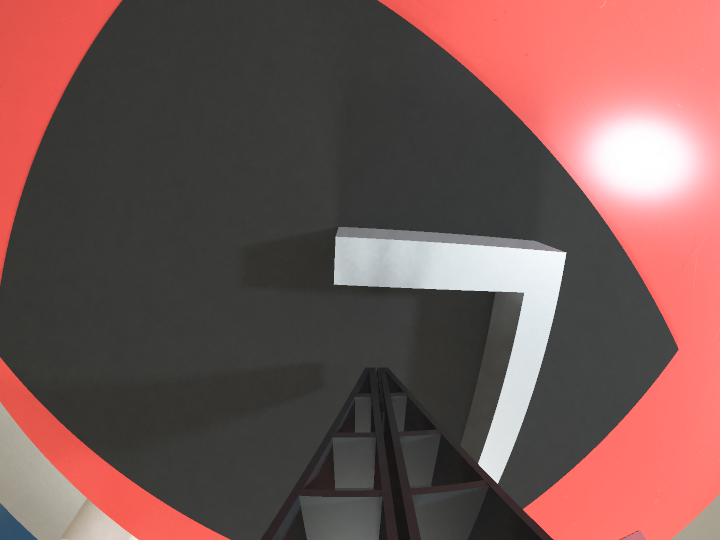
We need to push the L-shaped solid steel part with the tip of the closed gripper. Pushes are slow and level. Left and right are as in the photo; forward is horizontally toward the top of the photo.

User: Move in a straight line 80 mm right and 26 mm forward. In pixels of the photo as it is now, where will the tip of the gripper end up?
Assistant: (555, 317)

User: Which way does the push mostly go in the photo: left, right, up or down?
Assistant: right

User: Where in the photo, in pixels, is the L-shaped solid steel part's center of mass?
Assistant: (483, 341)

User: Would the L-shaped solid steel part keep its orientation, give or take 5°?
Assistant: Yes

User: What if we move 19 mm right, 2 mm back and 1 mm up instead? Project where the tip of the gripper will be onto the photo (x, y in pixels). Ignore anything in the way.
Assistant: (419, 384)

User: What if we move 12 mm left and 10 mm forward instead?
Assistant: (346, 361)

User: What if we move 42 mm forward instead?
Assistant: (378, 286)
